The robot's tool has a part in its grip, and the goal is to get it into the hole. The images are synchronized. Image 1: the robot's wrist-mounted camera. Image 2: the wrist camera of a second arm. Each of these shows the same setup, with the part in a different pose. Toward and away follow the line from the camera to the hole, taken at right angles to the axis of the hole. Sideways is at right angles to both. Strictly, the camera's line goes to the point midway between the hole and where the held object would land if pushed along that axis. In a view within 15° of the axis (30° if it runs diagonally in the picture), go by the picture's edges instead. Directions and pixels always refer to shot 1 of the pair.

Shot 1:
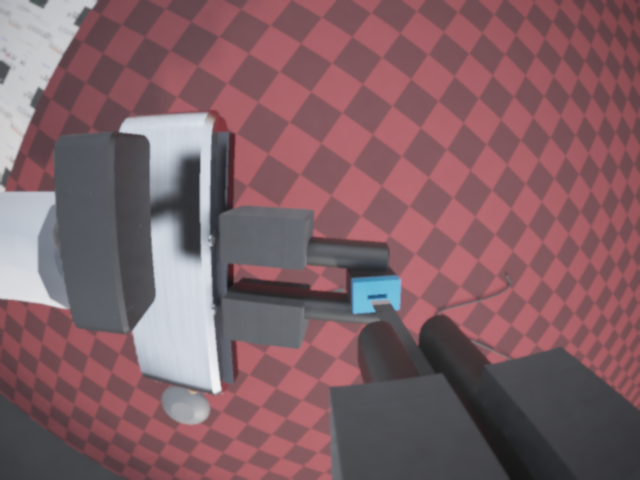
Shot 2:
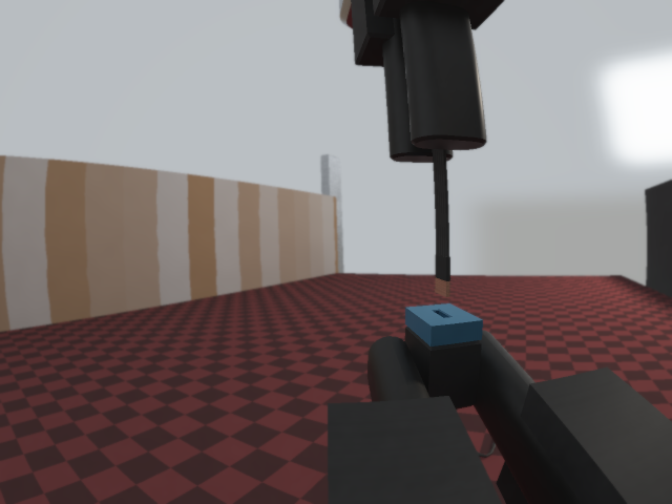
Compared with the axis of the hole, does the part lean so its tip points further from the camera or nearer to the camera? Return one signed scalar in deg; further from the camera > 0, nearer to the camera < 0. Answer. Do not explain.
0
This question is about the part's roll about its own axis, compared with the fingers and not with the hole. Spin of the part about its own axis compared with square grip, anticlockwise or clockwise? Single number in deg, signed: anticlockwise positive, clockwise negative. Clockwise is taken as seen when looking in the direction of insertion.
0
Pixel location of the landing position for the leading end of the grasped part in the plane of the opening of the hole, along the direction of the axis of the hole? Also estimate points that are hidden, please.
(377, 296)

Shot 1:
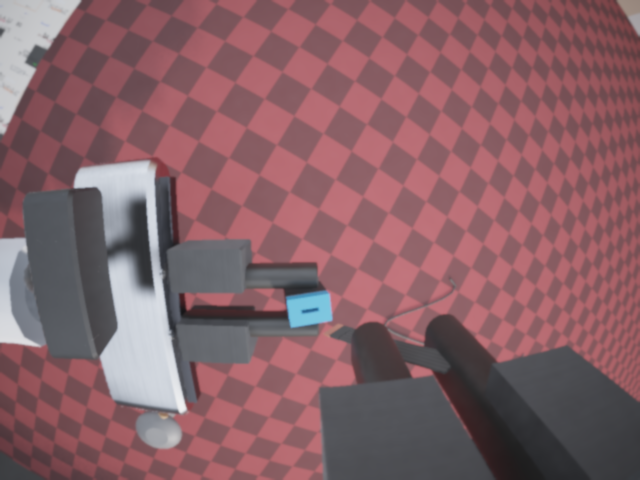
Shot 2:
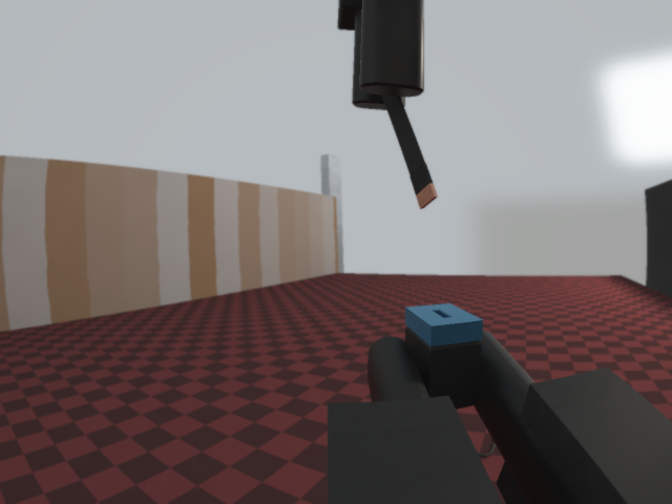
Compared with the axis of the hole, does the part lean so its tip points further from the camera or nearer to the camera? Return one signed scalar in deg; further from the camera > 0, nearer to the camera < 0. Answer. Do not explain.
2
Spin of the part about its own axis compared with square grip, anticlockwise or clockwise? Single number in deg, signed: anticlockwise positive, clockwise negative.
22
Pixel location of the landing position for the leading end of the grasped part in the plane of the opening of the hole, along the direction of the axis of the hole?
(317, 305)

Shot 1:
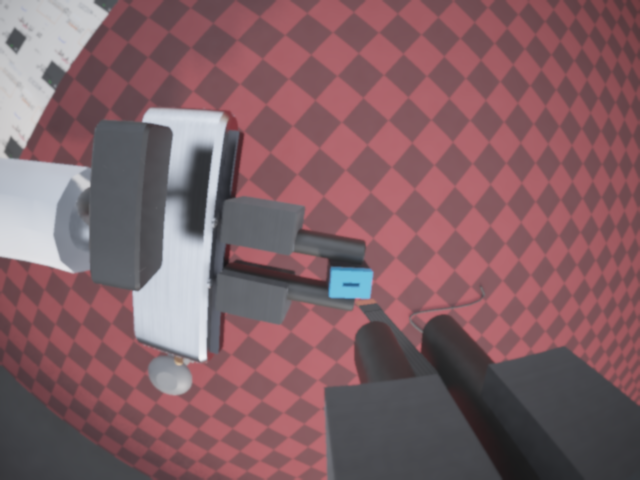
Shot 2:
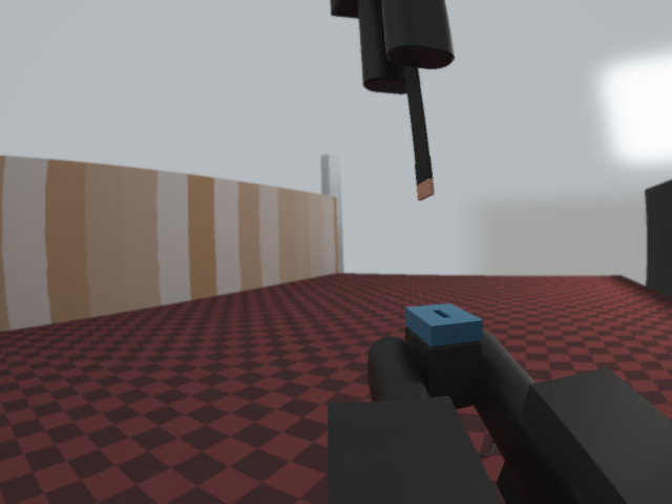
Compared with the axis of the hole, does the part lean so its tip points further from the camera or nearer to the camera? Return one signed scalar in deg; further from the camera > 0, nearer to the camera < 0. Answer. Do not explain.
-4
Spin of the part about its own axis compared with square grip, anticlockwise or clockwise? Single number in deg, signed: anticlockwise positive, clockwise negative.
0
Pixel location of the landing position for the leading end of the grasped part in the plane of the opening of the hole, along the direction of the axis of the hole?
(353, 277)
